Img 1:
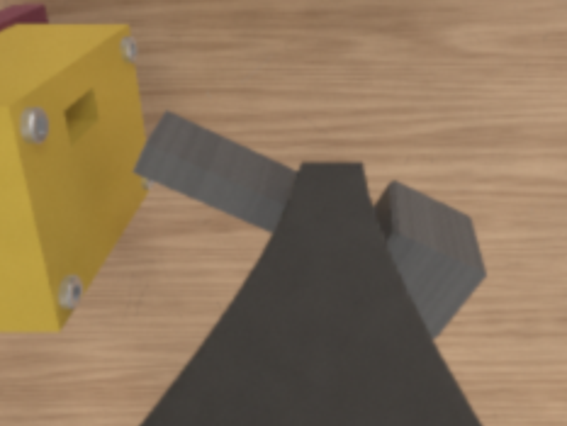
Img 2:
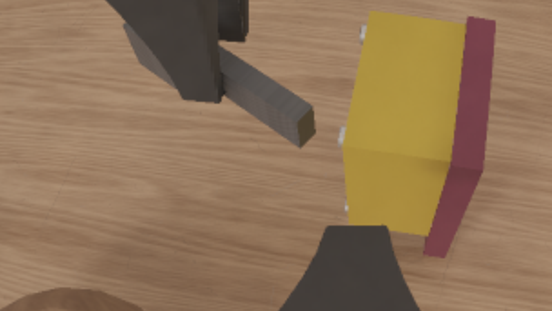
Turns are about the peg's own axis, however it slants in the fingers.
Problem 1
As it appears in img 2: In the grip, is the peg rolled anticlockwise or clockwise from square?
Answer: Anticlockwise
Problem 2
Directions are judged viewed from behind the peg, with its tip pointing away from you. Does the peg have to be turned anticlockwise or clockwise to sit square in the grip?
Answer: Anticlockwise
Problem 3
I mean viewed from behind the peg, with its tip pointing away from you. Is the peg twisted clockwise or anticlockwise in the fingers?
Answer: Clockwise
